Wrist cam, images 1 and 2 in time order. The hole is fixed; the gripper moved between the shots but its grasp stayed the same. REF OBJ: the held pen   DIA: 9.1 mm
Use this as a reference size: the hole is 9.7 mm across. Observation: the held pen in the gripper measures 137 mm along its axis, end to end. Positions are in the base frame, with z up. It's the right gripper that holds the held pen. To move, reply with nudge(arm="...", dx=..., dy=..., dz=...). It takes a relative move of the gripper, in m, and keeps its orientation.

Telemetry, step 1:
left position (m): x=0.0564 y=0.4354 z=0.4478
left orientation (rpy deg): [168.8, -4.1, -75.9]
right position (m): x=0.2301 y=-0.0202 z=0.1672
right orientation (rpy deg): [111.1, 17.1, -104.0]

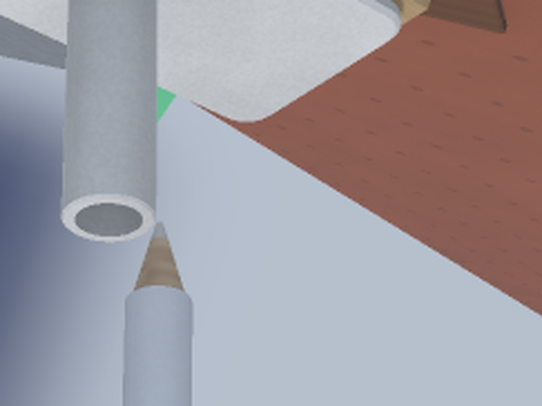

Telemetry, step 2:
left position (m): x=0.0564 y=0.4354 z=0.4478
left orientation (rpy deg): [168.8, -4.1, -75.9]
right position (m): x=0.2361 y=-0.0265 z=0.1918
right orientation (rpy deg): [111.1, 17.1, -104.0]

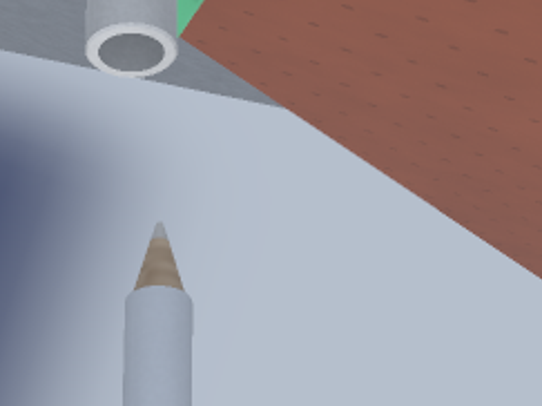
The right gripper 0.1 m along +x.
nudge(arm="right", dx=0.1000, dy=0.0000, dz=0.0000)
